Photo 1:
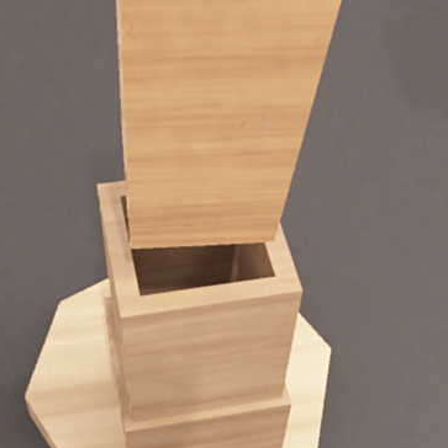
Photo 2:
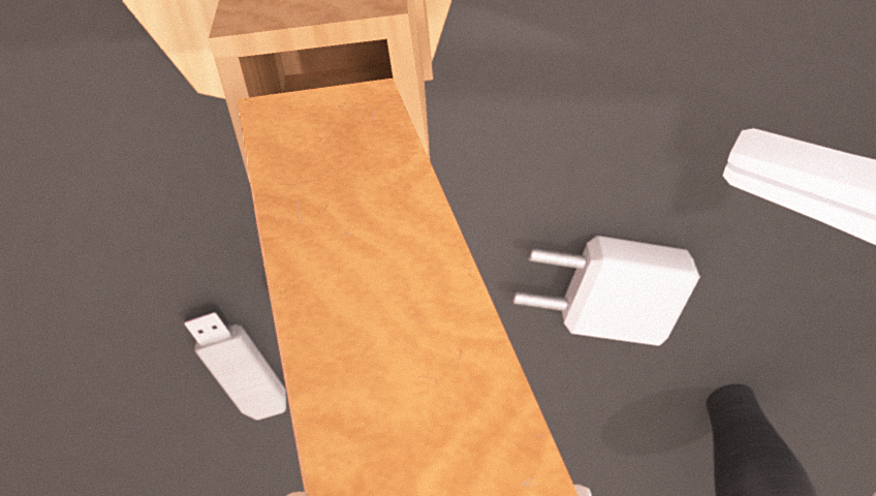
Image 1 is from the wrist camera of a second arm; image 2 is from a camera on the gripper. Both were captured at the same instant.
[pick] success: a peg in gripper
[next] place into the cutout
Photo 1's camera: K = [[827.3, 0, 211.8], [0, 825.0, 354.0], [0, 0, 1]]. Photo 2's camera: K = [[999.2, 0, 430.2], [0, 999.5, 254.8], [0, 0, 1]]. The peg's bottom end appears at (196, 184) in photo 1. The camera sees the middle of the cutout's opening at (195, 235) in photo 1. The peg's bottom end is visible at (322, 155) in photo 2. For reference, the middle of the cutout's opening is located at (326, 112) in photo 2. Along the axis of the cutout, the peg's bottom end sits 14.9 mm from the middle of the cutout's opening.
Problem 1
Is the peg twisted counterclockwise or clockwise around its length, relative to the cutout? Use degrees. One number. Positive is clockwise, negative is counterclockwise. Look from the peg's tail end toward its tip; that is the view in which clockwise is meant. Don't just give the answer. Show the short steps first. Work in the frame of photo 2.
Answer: Across its tip, its midline runs from (247, 166) to (396, 144)
Matched to the cutout, that would run from (248, 172) to (395, 138)
So it's rolled about 6° clockwise
Answer: 6

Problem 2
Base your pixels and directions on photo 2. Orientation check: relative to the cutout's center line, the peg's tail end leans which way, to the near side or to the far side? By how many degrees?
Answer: 3 degrees to the near side

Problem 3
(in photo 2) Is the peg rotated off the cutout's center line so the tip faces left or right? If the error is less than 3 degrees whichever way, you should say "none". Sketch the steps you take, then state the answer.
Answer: Tip at (322, 155)
50 mm back along its center line: (375, 335)
If it were straight, that would be at (308, 348)
The difference has a component of 65.8 px right
At about 6.89 px/mm, that's 65.8 / 6.89 = 9.6 mm
Its tail end leans asin(9.6 / 50) = 11° that way, so its tip points left
Answer: left
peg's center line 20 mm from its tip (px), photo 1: (202, 119)
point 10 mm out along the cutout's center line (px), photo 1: (195, 201)
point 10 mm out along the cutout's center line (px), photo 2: (323, 140)
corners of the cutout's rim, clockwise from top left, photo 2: (238, 57), (387, 38), (406, 162), (270, 178)
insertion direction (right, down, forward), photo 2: [-0.04, -0.64, 0.77]
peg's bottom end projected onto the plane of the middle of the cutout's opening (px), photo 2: (326, 111)
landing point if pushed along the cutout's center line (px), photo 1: (195, 235)

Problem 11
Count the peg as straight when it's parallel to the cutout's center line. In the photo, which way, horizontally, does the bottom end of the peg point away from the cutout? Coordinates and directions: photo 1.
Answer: Left

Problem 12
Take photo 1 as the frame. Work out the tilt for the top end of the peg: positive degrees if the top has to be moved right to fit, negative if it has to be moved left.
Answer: -3°
